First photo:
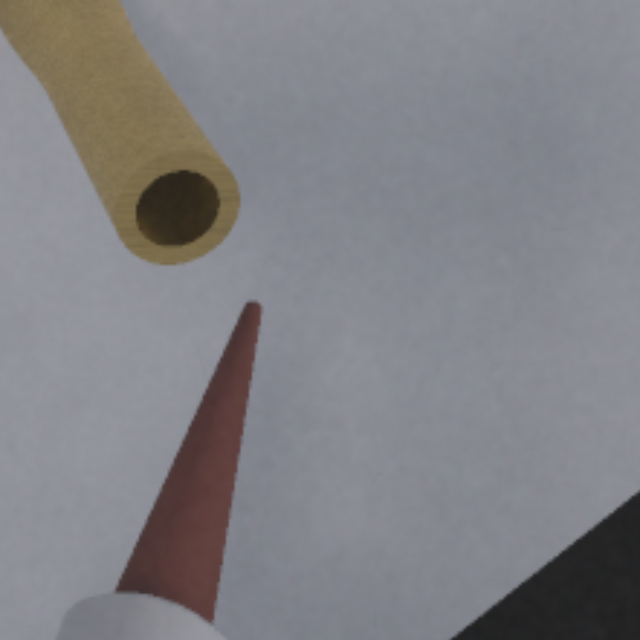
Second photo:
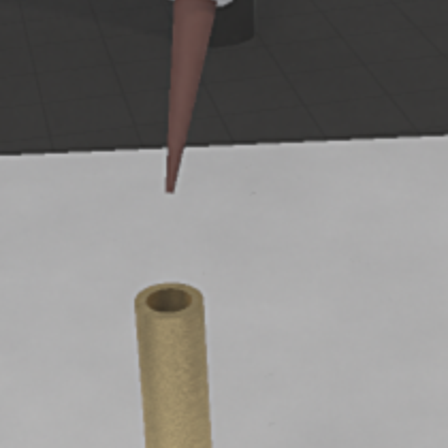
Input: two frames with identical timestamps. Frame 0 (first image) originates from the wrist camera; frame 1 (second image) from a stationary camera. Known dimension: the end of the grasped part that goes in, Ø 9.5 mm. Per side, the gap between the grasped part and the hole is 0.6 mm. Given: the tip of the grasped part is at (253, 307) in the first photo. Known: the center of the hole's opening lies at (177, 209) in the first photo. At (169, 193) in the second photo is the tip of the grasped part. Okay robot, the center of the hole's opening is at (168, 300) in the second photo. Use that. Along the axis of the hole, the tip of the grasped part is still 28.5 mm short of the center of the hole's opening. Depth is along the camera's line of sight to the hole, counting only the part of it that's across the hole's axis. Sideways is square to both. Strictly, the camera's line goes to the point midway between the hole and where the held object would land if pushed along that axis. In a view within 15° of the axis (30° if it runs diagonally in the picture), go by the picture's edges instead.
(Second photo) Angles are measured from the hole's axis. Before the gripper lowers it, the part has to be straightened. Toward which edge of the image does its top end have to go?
Left
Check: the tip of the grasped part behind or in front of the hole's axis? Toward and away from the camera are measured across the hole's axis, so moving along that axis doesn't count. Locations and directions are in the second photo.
In front
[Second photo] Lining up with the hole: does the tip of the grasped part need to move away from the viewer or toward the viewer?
Away
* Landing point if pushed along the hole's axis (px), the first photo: (180, 189)
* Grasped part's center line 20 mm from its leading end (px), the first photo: (211, 445)
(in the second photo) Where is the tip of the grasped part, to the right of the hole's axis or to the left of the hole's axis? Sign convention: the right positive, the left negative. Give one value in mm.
1.7
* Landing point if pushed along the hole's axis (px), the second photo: (176, 305)
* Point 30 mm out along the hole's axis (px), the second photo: (161, 182)
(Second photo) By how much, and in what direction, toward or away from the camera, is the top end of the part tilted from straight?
29.0° away from the camera
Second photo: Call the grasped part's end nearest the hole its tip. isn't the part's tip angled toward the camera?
yes
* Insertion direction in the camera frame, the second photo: [0.09, 0.91, 0.41]
